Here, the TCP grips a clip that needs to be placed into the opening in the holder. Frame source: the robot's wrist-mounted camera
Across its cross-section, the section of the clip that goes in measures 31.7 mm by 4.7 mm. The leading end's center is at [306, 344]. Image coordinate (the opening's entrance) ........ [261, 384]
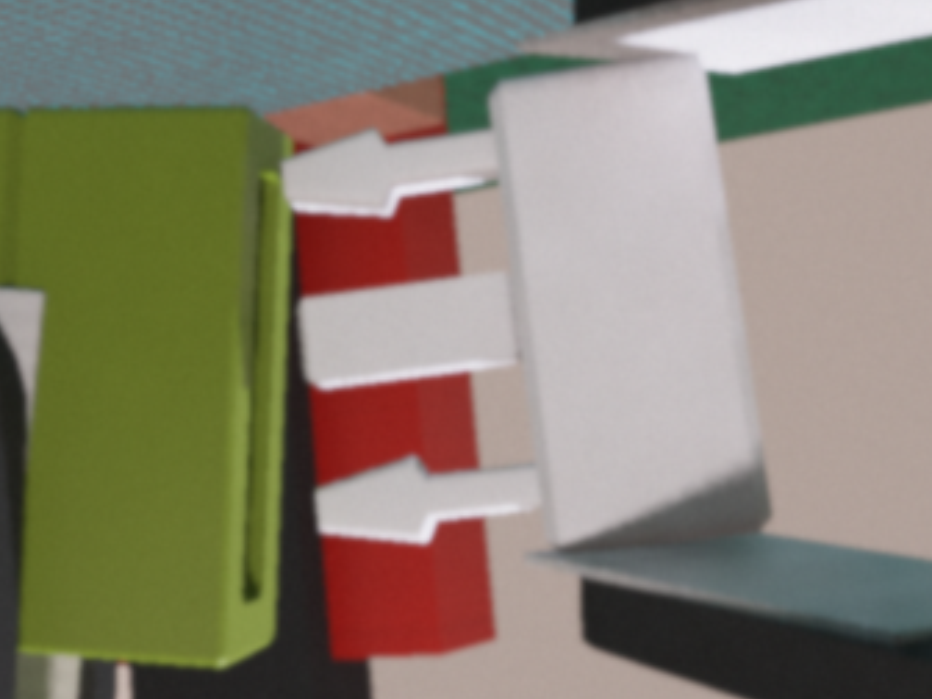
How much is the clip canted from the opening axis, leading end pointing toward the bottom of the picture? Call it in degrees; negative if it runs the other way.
9

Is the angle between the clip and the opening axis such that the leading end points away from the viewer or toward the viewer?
Toward

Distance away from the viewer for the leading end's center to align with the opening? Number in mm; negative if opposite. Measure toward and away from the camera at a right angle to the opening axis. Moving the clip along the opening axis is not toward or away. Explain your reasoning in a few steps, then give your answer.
Leading end at [306, 344], opening at [261, 384]
Gap along the axis ≈ 3.1 mm
Pushed straight in, it lands at [268, 343]
Its miss has a component of 5.5 px away from the viewer
Scale that way ≈ 3.57 px/mm
Offset = 5.5 / 3.57 = 1.5 mm
=> -1.5

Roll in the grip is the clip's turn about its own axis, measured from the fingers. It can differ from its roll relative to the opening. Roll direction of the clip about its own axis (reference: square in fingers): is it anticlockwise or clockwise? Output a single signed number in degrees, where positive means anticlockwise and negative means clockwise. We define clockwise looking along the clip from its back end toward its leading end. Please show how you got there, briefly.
Across its leading end, its midline runs from [288, 165] to [326, 531]
Square in the fingers, that would run from [282, 161] to [330, 529]
So it's rolled about 8° clockwise
=> -8

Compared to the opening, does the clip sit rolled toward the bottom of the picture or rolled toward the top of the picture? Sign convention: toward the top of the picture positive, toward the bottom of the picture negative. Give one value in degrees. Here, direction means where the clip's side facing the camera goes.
3
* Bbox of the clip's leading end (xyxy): [281, 158, 332, 531]
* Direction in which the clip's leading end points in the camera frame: [-0.98, 0.13, 0.15]
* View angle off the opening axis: 74°
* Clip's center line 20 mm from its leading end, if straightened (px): [567, 351]
